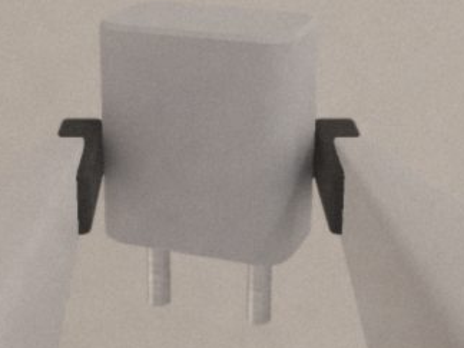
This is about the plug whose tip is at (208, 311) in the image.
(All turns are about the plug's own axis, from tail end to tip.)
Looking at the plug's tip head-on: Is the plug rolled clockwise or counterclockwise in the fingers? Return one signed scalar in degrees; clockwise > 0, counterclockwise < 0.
-21
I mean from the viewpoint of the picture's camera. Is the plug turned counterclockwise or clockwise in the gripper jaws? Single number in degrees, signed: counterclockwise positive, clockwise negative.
-21
